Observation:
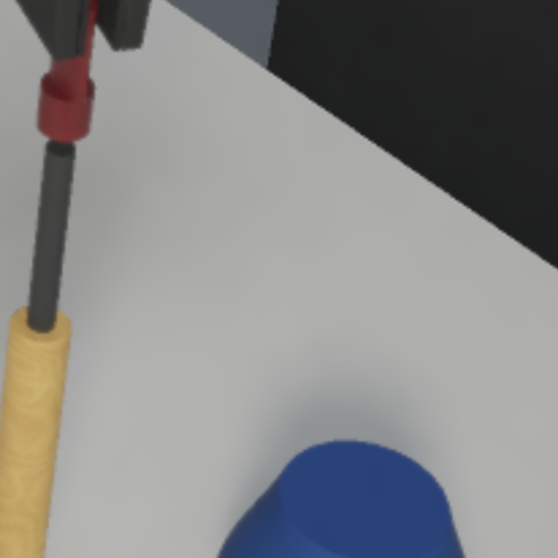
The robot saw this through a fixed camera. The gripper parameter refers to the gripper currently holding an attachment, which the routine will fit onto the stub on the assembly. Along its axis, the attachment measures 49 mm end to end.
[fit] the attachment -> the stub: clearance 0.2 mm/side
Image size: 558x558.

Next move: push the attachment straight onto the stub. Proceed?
Yes. It's lined up and straight, so slide it straight on.
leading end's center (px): (63, 126)
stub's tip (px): (60, 146)
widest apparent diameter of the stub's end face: 31 px
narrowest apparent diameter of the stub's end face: 19 px
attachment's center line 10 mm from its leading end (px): (67, 84)
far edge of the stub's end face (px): (61, 137)
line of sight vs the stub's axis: 53°
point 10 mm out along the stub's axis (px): (65, 105)
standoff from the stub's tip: 5.0 mm
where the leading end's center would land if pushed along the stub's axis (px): (60, 146)
